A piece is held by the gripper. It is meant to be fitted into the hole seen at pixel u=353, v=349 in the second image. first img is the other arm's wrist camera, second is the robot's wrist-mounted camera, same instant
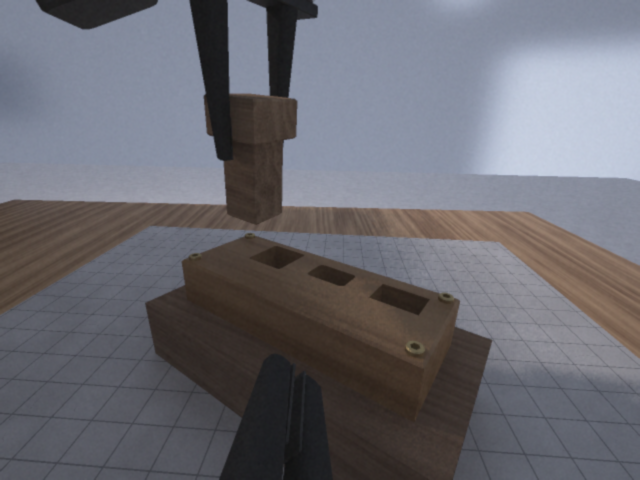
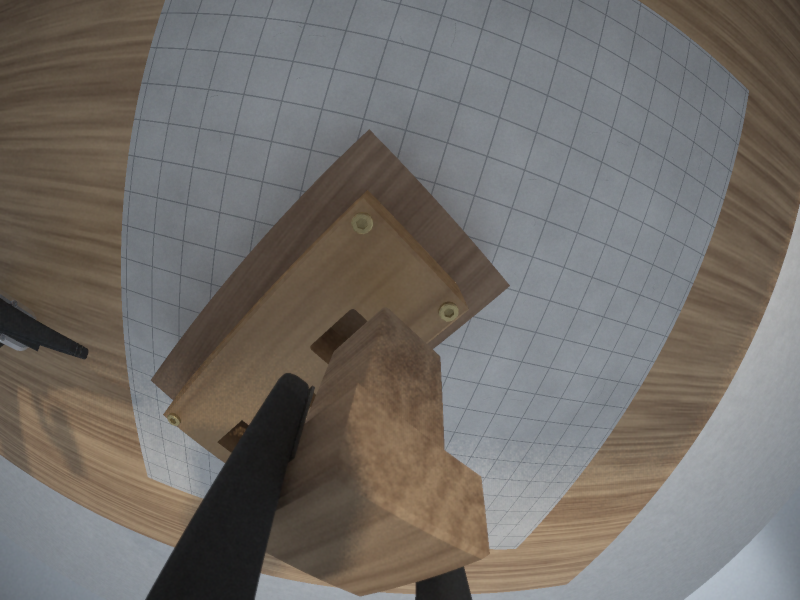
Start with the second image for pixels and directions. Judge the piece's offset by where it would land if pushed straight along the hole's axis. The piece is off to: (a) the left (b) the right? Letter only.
b
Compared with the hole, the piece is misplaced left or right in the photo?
Right
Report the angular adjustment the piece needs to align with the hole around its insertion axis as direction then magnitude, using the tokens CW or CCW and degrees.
CW 2
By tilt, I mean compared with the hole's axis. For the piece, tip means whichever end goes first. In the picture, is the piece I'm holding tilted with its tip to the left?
No
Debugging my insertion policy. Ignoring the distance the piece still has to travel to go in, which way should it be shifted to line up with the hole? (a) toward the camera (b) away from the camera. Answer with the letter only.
b
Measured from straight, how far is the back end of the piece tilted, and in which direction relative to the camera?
2°, away from the camera
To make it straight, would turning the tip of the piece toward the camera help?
No
